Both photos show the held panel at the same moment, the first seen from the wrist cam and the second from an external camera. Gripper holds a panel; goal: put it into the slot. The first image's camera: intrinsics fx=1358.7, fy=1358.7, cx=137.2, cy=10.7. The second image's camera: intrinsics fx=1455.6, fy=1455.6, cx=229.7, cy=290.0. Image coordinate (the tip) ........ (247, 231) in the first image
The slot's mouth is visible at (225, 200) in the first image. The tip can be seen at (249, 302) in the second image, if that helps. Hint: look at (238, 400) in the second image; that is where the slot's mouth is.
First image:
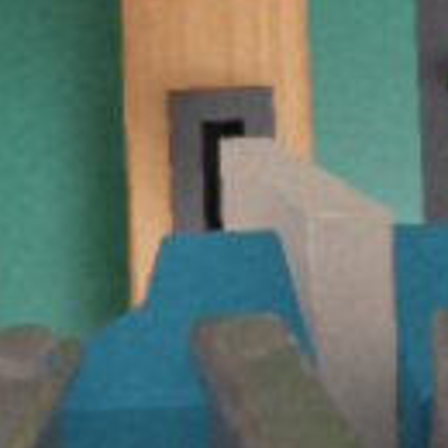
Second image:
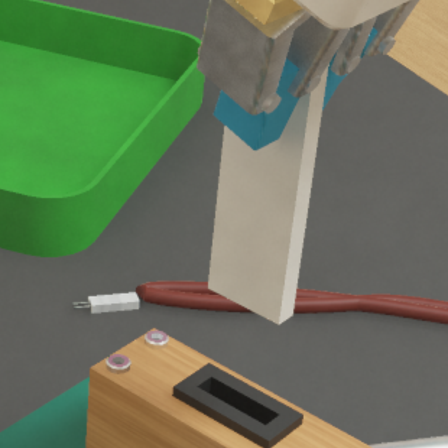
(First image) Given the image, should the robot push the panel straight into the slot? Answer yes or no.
Yes. It's lined up and straight, so slide it straight in.
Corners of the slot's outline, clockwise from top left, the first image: (200, 120), (244, 119), (250, 279), (206, 281)
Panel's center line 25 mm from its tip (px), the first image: (273, 266)
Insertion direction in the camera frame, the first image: [-0.03, 0.02, 1.00]
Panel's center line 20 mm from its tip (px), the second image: (257, 235)
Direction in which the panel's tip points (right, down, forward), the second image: [-0.09, 0.83, 0.55]
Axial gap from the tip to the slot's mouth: 32 mm
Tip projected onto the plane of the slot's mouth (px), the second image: (237, 400)
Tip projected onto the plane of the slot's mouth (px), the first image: (224, 199)
